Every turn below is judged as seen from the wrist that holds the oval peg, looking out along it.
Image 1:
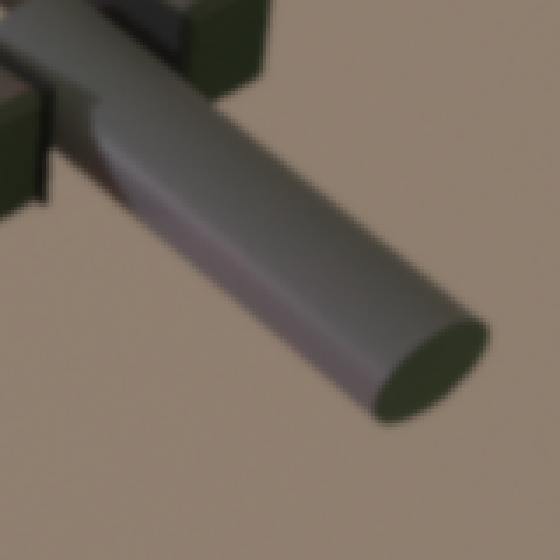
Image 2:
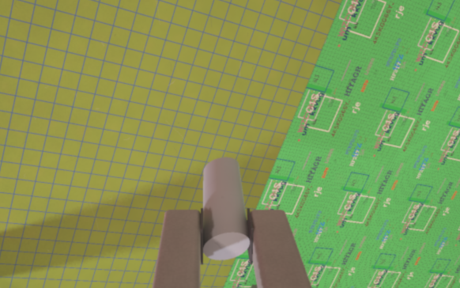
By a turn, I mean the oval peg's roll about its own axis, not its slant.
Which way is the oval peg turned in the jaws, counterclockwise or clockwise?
counterclockwise
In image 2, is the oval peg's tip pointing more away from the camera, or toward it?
away
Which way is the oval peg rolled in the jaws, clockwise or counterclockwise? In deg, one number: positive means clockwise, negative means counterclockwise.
-20.3
